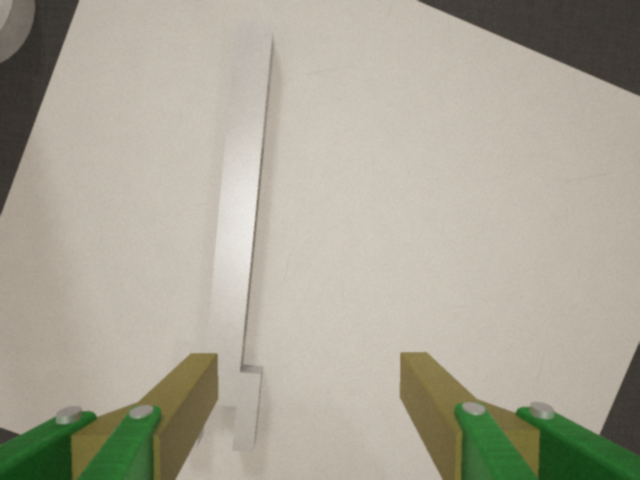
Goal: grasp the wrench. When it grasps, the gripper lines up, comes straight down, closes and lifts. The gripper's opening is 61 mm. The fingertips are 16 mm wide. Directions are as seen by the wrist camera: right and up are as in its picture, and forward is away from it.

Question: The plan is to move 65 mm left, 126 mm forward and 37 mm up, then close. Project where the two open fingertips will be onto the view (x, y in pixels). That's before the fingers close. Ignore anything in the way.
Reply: (174, 253) and (264, 253)

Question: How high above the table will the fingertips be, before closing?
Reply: 7 mm

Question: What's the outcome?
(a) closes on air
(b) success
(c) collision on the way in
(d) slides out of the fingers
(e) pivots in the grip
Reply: b

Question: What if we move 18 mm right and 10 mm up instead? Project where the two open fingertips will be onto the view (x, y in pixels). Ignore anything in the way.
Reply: (271, 345) and (451, 344)

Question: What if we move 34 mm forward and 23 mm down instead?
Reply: (240, 401) and (382, 400)
